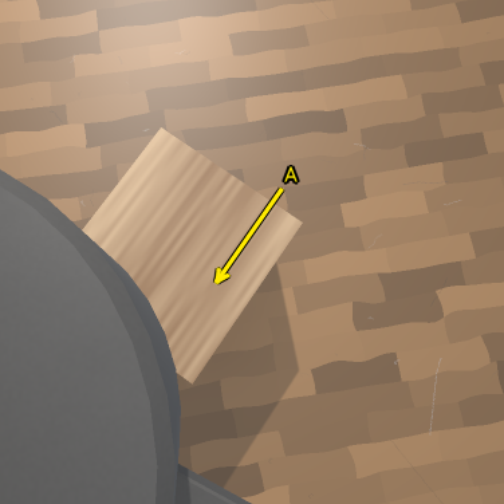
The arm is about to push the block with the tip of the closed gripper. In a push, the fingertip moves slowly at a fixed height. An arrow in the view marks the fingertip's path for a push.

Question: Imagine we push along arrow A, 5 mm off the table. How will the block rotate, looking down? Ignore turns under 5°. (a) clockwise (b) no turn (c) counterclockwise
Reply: a
